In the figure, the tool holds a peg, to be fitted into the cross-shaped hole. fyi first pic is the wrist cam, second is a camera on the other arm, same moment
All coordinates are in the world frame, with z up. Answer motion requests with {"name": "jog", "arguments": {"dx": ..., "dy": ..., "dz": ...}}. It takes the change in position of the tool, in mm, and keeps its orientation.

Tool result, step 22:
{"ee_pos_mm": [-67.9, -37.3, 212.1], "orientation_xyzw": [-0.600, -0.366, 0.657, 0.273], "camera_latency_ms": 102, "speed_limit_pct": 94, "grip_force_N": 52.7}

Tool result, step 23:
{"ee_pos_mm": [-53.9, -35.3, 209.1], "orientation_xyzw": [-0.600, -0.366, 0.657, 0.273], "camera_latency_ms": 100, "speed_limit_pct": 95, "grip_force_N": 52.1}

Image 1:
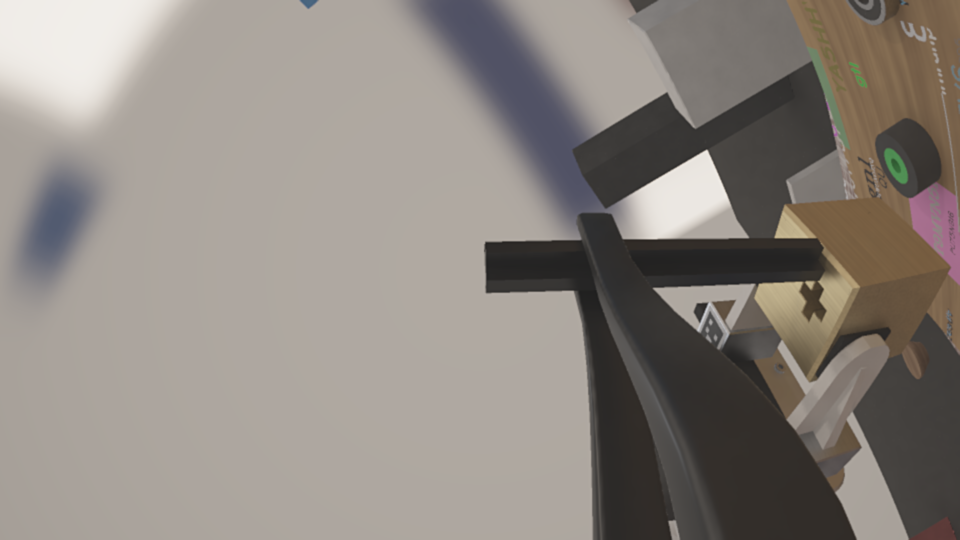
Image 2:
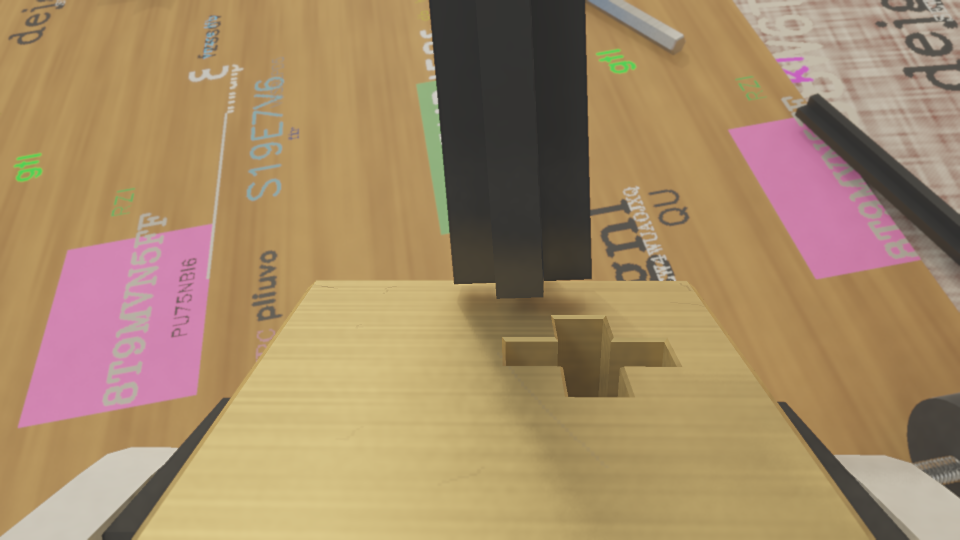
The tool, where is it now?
[-53.9, -35.3, 209.1]
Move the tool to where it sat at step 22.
{"name": "jog", "arguments": {"dx": -14.0, "dy": -2.0, "dz": 3.0}}
